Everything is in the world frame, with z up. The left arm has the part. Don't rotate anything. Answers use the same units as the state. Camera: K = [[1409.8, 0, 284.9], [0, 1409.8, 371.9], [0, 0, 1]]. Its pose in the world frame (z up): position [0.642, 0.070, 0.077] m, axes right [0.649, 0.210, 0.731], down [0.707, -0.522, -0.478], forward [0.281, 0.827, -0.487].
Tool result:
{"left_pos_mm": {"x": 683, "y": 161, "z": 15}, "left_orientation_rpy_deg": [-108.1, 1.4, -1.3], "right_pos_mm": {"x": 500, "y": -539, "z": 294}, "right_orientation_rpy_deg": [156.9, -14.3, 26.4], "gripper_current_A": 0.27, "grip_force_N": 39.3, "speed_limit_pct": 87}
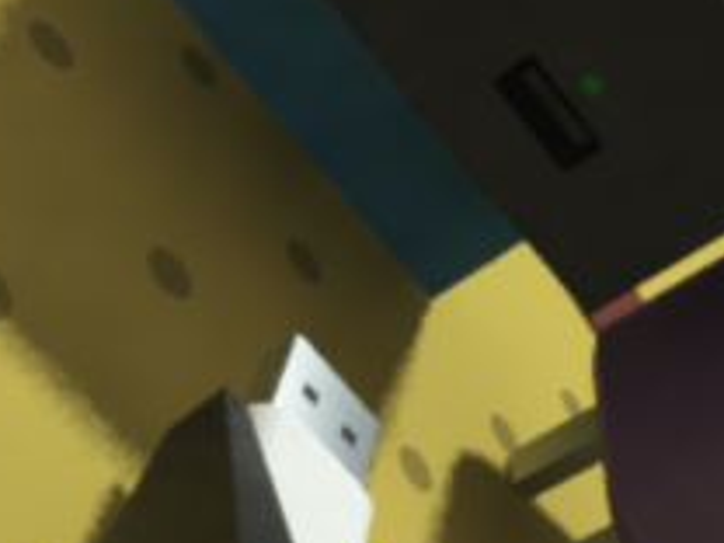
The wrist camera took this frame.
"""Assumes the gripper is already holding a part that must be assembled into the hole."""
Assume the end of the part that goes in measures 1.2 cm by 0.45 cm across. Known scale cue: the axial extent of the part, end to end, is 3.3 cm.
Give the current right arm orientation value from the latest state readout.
[156.9, -14.3, 26.4]
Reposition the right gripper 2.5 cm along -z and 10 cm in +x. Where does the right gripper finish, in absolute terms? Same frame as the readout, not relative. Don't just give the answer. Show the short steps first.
Now at {"x": 500, "y": -539, "z": 294}
Move by {"x": 100, "y": 0, "z": -25}
x: 500 + 100 = 600
y: -539 + 0 = -539
z: 294 - 25 = 269
Final answer: {"x": 600, "y": -539, "z": 269}
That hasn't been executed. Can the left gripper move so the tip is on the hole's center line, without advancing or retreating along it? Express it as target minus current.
{"x": 0, "y": 0, "z": 23}
